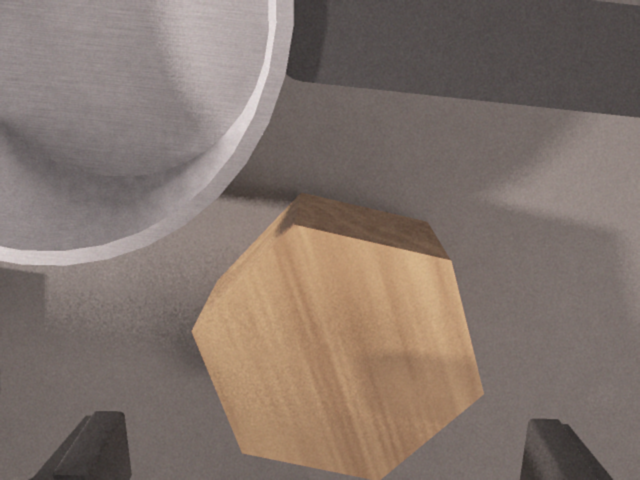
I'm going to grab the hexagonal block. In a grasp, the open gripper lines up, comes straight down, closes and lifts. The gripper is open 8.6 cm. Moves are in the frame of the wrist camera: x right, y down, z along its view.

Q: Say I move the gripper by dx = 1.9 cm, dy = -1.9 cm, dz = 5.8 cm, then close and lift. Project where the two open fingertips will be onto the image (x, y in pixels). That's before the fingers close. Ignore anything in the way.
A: (250, 319) and (517, 323)

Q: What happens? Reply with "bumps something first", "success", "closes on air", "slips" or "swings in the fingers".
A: bumps something first

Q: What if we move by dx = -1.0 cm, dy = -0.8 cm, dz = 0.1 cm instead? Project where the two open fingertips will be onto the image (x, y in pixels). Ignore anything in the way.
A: (84, 404) and (474, 411)

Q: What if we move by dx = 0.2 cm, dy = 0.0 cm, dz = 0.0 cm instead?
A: (140, 444) and (533, 451)

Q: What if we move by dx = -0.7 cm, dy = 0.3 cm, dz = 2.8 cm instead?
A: (138, 415) and (458, 420)

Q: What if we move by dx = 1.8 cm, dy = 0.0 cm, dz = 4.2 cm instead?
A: (240, 391) and (533, 396)

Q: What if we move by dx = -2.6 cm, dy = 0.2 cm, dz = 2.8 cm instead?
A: (70, 414) and (389, 420)

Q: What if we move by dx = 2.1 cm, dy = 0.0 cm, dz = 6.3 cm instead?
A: (257, 374) and (517, 378)
